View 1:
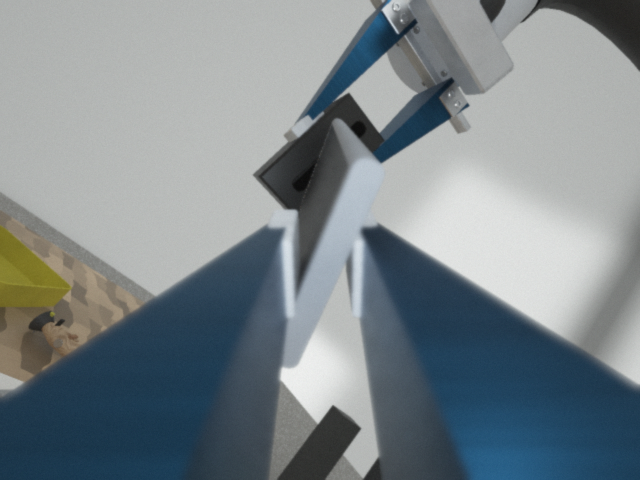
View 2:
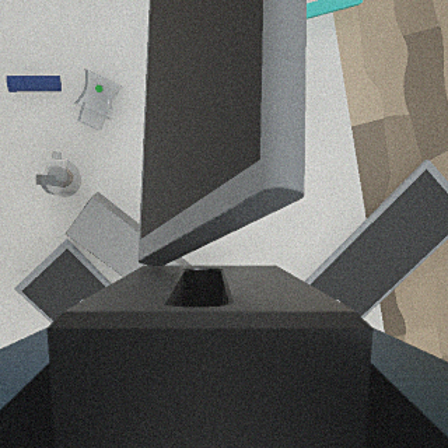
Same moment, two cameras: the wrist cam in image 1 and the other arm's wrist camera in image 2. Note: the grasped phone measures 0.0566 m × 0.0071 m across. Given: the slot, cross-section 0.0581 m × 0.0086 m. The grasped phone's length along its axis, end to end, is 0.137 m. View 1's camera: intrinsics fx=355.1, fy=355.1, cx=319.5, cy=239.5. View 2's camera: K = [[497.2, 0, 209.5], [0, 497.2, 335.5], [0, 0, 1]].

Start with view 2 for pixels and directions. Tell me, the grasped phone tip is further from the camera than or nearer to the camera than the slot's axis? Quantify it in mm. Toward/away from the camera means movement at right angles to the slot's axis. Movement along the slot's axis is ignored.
9.4 mm further
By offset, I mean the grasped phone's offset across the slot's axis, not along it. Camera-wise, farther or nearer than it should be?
Farther
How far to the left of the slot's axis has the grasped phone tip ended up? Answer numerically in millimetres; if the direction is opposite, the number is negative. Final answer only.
-0.3
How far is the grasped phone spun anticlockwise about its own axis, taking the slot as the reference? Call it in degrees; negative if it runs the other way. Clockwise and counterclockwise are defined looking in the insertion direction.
29
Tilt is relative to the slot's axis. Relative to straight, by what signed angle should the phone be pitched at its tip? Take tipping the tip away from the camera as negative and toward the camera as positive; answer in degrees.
-18°
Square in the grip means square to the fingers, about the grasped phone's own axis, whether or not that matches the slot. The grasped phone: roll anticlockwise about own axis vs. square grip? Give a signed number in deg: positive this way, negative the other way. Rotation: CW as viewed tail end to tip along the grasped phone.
-22
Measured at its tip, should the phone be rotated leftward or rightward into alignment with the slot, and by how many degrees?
Rightward, 2°
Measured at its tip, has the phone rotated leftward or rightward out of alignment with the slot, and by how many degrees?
Leftward, 2°
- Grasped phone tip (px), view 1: x=321, y=166
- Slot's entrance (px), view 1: x=329, y=156
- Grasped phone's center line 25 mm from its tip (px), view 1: x=321, y=175
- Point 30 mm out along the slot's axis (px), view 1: x=345, y=154
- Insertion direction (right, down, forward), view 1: [-0.25, -0.19, 0.95]
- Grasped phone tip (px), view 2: x=202, y=237
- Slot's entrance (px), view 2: x=200, y=281
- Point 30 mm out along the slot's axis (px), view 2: x=199, y=101
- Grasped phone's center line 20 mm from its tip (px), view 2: x=205, y=138
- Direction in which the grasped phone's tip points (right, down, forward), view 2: [-0.03, 1.00, -0.10]
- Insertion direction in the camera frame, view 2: [0.00, 0.98, 0.21]
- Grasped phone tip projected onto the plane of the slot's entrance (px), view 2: x=202, y=276
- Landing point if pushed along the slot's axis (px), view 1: x=318, y=166
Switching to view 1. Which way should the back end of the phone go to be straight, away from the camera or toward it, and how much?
Away from the camera, 15 degrees.
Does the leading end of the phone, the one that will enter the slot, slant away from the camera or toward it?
away
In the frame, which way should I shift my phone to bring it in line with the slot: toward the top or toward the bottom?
top
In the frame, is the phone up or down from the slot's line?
It's down from the line in the frame.
